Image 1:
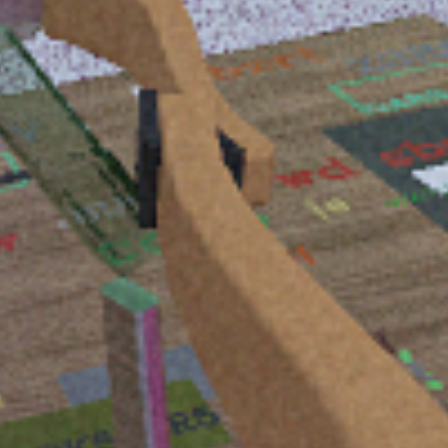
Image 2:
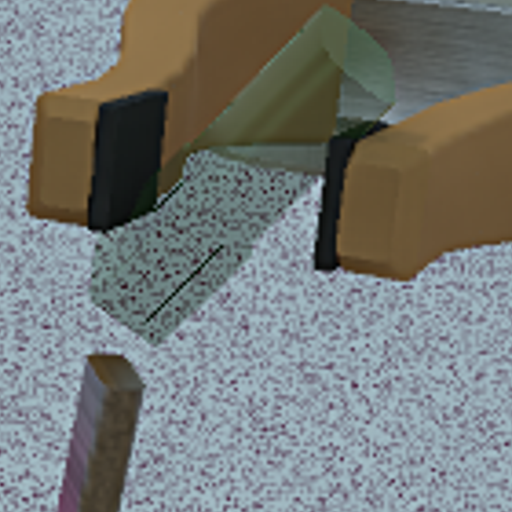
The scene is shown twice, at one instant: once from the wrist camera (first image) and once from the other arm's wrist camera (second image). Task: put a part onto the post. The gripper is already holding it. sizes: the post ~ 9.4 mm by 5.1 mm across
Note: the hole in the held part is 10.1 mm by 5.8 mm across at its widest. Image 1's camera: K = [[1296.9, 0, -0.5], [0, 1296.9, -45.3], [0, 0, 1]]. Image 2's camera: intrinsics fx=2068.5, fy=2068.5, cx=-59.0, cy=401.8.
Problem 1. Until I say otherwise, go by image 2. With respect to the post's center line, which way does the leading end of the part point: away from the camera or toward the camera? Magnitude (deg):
Away, 10 deg
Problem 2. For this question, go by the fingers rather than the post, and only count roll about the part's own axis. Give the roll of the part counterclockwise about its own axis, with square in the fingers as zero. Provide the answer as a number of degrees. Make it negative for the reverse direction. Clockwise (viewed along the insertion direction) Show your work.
Across its leading end, its midline runs from [91, 266] to [160, 315]
Square in the fingers, that would run from [95, 259] to [157, 323]
So it's rolled about 24° counterclockwise
=> +24
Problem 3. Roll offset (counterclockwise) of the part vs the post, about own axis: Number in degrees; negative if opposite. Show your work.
Across its leading end, its midline runs from [91, 266] to [160, 315]
Matched to the post, that would run from [91, 272] to [160, 309]
So it's rolled about 14° clockwise
=> -14
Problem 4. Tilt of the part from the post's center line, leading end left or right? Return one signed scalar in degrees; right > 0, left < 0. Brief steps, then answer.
Leading end at [126, 291]
30 mm back along its center line: [314, 99]
If it were straight, that would be at [179, 21]
The difference has a component of 146.0 px right
At about 9.89 px/mm, that's 146.0 / 9.89 = 14.8 mm
Its top leans asin(14.8 / 30) = 30° that way, so its leading end points left
=> -30
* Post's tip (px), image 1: [129, 294]
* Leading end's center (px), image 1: [132, 244]
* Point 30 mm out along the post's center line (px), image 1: [113, 103]
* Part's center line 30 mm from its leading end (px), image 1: [6, 84]
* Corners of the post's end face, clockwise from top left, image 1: [96, 288], [123, 276], [164, 301], [137, 314]
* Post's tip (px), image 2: [115, 371]
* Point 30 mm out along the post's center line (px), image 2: [168, 109]
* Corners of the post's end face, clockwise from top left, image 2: [82, 352], [126, 355], [149, 391], [104, 388]
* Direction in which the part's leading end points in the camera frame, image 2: [-0.58, 0.62, 0.53]
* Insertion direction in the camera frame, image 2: [-0.15, 0.90, 0.41]
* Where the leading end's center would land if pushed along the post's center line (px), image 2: [111, 365]
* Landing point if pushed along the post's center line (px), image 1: [137, 299]
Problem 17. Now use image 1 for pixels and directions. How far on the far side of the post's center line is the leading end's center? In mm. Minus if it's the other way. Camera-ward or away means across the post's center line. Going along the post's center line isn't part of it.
-1.3
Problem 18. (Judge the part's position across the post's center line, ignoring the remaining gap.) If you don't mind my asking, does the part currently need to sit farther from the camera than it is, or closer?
farther
